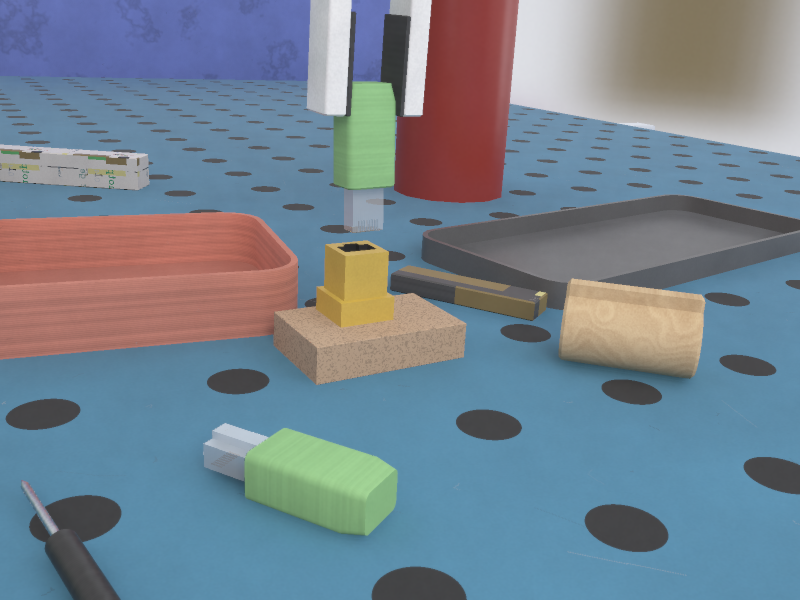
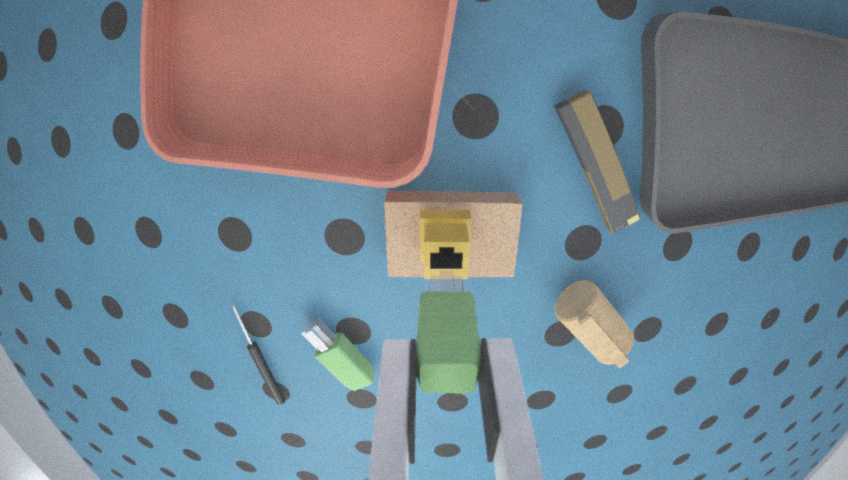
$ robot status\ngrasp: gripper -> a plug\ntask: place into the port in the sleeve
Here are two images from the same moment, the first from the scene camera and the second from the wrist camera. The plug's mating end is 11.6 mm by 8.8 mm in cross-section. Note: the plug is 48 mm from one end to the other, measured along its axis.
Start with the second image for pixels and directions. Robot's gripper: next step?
Move the plug 0.6 mm right and 4.9 mm to the near side. Then push it straight in.
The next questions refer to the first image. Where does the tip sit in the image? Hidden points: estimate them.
[363, 229]
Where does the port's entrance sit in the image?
[356, 247]
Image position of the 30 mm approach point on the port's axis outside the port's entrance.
[359, 161]
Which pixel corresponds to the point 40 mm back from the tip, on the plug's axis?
[364, 109]
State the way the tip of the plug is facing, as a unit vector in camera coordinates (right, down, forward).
[-0.02, 0.96, 0.29]
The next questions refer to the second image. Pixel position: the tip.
[446, 283]
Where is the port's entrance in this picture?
[446, 260]
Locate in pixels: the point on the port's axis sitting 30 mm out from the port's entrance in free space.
[449, 309]
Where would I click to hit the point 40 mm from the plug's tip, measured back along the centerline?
[447, 357]
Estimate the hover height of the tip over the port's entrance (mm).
7.7 mm
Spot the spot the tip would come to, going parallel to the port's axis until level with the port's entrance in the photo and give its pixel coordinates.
[445, 271]
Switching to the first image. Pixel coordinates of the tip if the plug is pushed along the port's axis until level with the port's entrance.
[362, 251]
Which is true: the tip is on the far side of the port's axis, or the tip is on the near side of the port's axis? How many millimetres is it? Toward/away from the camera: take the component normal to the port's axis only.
Near side, 4.4 mm
